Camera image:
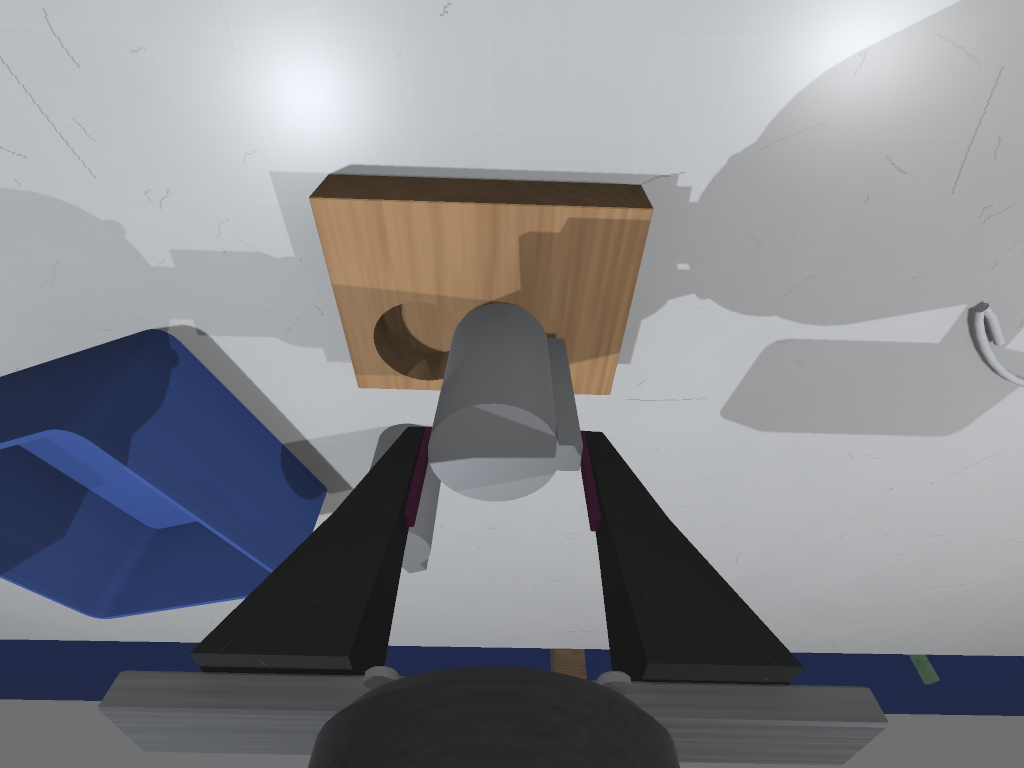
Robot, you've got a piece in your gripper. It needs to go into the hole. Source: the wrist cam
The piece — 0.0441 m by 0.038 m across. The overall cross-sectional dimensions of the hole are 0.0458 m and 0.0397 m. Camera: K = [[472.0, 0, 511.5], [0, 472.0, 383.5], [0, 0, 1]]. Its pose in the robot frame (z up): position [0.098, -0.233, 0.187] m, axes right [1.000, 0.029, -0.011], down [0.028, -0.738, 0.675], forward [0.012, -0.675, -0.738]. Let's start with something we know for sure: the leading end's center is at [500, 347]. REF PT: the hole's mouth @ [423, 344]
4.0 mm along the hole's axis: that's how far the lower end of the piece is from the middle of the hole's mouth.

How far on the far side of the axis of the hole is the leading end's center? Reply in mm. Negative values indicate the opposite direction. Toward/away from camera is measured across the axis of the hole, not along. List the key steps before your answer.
Leading end at [500, 347], hole at [423, 344]
Gap along the axis ≈ 4.0 mm
Pushed straight in, it lands at [500, 341]
Its miss has a component of 14.4 px to the near side
Scale that way ≈ 1.96 px/mm
Offset = 14.4 / 1.96 = 7.3 mm
So: -7.3
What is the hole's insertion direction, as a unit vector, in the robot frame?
[0.00, 0.00, -1.00]
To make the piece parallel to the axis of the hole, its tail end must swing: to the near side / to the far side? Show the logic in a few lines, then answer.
Leading end at [500, 347]
50 mm back along its center line: [495, 428]
If it were straight, that would be at [495, 444]
The difference has a component of 14.6 px to the near side
At about 2.13 px/mm, that's 14.6 / 2.13 = 6.9 mm
Its tail end leans asin(6.9 / 50) = 8° that way, so its leading end points to the far side
So: Far side
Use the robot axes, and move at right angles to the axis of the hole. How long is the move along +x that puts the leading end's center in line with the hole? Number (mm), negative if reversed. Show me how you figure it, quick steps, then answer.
Move right ≈ -30.4 mm, along [0.99, -0.16, 0.00]
Move to the far side ≈ 7.3 mm, along [-0.16, -0.99, 0.00]
x: -30.4 × 0.99 + 7.3 × -0.16 = -31.3 mm
So: -31.3
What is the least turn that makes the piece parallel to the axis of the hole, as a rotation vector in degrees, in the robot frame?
[8, 0, 0]
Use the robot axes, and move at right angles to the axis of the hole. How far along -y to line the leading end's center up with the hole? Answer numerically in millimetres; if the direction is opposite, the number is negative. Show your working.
Move right ≈ -30.4 mm, along [0.99, -0.16, 0.00]
Move to the far side ≈ 7.3 mm, along [-0.16, -0.99, 0.00]
y: -30.4 × -0.16 + 7.3 × -0.99 = -2.4 mm
So: 2.4
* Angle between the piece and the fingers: 0°
